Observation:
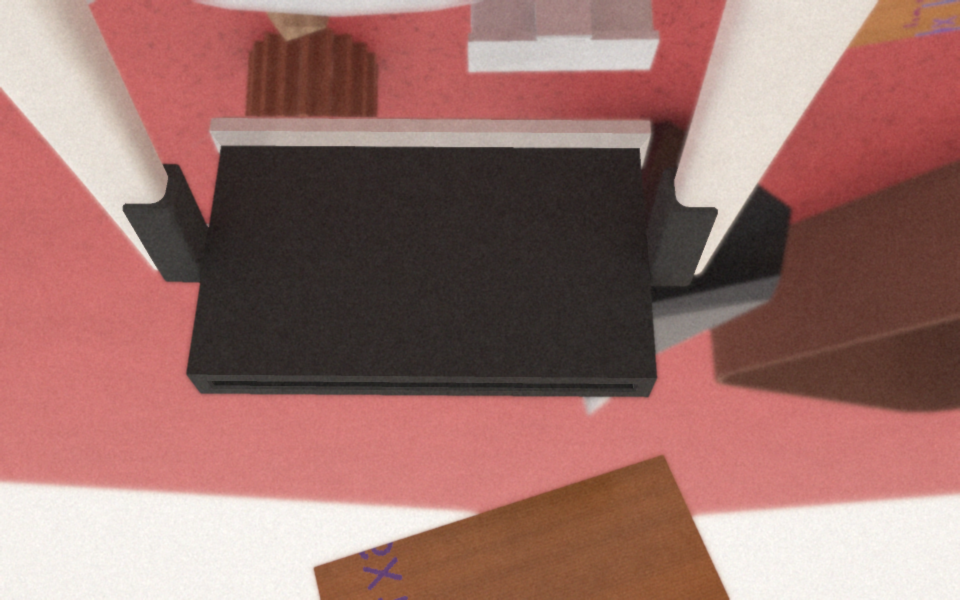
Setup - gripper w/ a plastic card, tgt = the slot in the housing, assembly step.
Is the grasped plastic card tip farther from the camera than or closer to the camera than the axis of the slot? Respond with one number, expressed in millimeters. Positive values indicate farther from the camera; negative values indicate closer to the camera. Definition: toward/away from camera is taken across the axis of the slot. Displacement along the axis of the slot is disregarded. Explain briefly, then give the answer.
Tip at (492, 509), slot at (422, 386)
Gap along the axis ≈ 10.7 mm
Pushed straight in, it lands at (492, 439)
Its miss has a component of 51.2 px farther from the camera
Scale that way ≈ 2.35 px/mm
Offset = 51.2 / 2.35 = 21.8 mm
So: 21.8

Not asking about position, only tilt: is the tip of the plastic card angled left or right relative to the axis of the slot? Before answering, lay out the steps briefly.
Tip at (492, 509)
10 mm back along its center line: (514, 573)
If it were straight, that would be at (492, 579)
The difference has a component of 21.7 px right
At about 7.06 px/mm, that's 21.7 / 7.06 = 3.1 mm
Its back end leans asin(3.1 / 10) = 18° that way, so its tip points left
So: Left

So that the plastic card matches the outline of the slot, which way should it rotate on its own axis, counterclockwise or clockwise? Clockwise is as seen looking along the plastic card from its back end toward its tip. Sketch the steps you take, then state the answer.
Across its tip, its midline runs from (322, 564) to (654, 457)
Matched to the slot, that would run from (321, 562) to (654, 459)
So it's rolled about 2° counterclockwise
So: Clockwise

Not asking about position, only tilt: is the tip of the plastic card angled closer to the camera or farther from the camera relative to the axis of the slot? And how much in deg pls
Farther, 8°
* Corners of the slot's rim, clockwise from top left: (211, 381), (633, 385), (631, 391), (215, 387)
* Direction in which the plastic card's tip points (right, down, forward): [-0.30, -0.79, 0.53]
